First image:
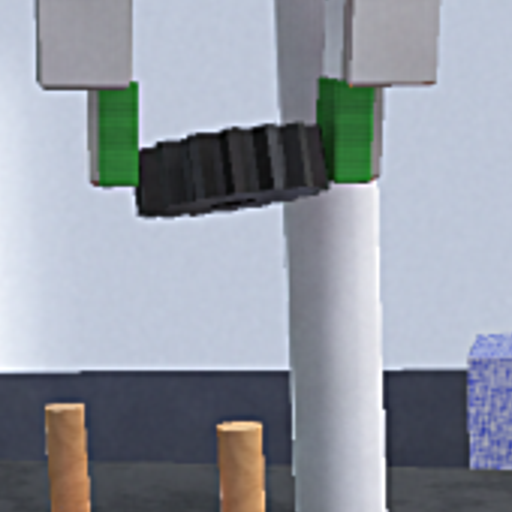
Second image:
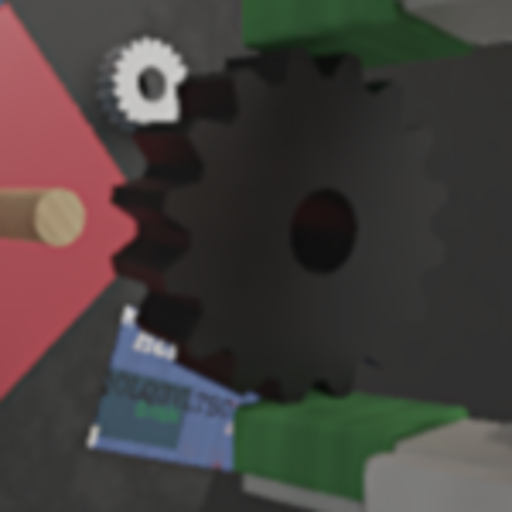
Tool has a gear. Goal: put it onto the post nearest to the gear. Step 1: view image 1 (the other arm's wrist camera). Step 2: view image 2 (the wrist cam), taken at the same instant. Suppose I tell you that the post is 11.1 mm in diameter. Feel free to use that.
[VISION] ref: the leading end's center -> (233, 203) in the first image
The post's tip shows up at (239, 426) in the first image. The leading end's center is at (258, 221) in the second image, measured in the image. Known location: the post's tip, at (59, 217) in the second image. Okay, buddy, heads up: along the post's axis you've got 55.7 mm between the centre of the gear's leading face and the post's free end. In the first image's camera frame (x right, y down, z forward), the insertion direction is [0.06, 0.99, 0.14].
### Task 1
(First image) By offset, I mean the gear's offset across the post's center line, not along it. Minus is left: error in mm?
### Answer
1.1 mm
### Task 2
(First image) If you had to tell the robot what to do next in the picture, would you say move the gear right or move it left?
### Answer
I'd say move it left.
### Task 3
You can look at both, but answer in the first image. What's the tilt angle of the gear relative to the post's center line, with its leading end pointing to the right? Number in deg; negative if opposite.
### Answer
5.1
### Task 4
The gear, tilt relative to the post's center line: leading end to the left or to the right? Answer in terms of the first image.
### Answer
Right
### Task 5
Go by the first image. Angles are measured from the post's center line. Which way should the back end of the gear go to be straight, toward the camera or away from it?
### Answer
Toward the camera, by 7.6°.
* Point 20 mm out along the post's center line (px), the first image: (235, 347)
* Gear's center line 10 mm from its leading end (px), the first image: (227, 162)
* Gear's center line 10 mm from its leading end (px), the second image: (301, 228)
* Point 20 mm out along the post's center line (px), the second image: (115, 220)
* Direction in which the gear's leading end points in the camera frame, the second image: [-0.51, -0.11, 0.85]
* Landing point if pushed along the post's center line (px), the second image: (64, 212)
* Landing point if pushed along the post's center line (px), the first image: (243, 426)
